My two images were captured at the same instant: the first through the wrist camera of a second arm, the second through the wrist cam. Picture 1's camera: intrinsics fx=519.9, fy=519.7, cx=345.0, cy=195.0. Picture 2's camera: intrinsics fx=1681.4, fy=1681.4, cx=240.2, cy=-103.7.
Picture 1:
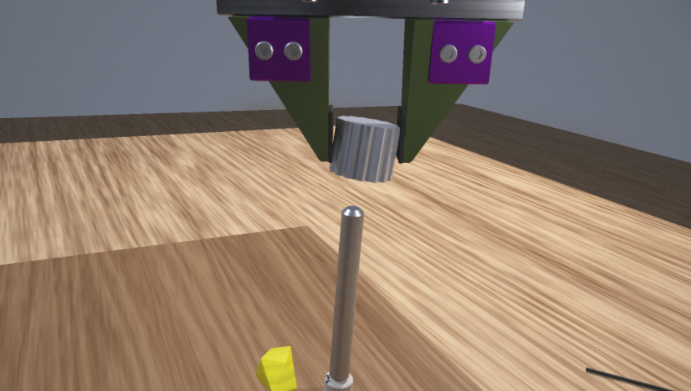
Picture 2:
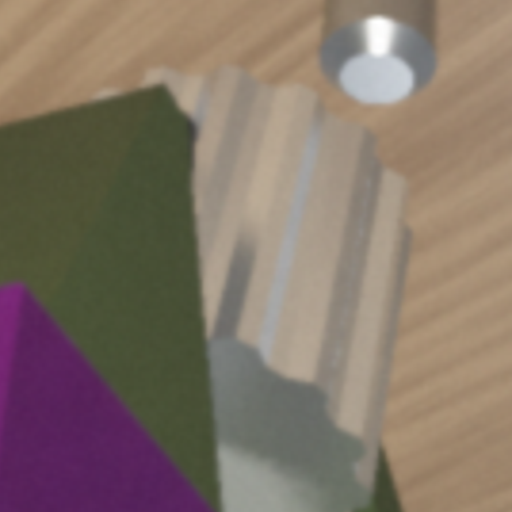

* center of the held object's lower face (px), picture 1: x=360, y=173
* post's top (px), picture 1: x=353, y=208
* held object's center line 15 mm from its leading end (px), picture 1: x=368, y=128
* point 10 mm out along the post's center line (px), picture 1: x=355, y=177
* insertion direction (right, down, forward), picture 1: [-0.07, 0.94, 0.33]
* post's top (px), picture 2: x=376, y=78
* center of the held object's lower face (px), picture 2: x=234, y=199
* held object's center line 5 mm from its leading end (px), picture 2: x=215, y=265
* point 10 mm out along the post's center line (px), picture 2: x=369, y=208
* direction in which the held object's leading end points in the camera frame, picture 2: [0.20, -0.59, 0.78]
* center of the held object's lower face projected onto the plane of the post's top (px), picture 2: x=249, y=83
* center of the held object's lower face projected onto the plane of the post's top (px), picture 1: x=358, y=200

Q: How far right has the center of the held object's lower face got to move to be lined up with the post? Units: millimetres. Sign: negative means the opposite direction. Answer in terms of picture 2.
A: 7.7

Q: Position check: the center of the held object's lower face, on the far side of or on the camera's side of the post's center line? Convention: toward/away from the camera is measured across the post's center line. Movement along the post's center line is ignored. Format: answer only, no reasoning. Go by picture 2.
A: far side

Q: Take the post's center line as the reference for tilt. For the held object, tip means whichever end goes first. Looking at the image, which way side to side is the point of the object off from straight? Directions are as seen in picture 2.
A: Right

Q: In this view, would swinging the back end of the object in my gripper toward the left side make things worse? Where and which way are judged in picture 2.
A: Yes

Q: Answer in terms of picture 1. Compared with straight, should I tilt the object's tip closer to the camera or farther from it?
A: Farther from the camera.

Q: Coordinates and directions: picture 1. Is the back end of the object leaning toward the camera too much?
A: No

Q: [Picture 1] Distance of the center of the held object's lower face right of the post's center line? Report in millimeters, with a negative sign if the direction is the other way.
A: 1.3

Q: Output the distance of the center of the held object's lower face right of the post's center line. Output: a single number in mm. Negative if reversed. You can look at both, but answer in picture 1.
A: 1.3
